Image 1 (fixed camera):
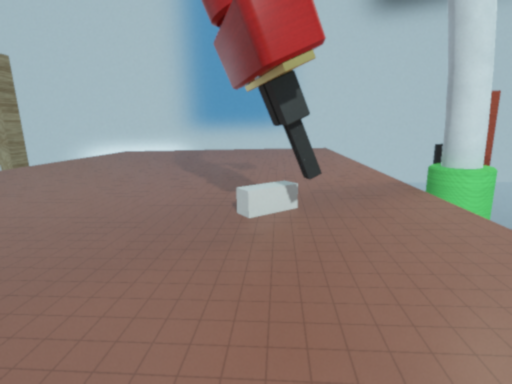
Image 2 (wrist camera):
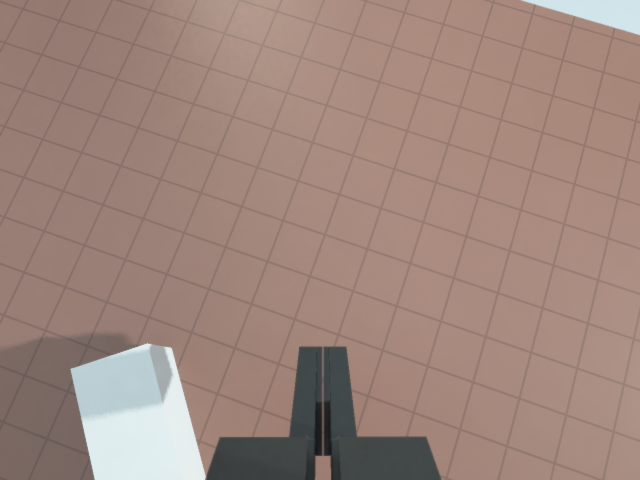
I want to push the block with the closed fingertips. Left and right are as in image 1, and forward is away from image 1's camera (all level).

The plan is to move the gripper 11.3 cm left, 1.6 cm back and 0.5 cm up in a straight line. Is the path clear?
Yes
